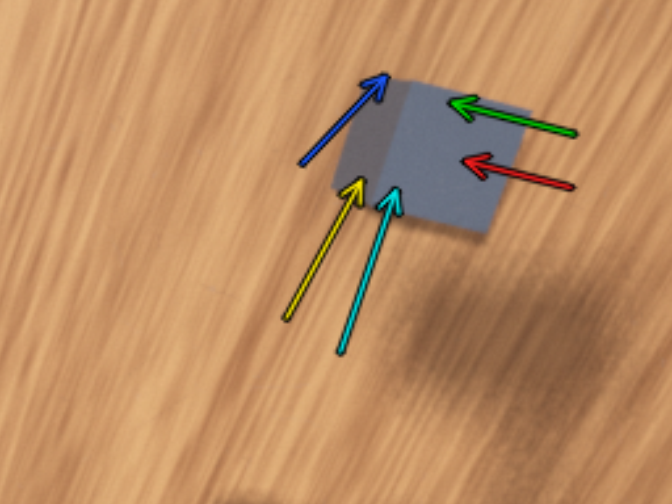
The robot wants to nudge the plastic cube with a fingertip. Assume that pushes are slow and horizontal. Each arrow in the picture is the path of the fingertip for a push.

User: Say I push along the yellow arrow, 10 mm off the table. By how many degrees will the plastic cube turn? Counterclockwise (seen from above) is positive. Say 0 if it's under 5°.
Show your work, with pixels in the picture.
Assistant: The push goes from (286, 318) to (361, 181).
In the picture, it goes mostly up.
The center of mass is at (422, 152). Projected to the push's height, it's at (414, 150).
The push's line passes left of the center of mass.
Pushing up, left of the center of mass, turns it clockwise.
Answer: -6
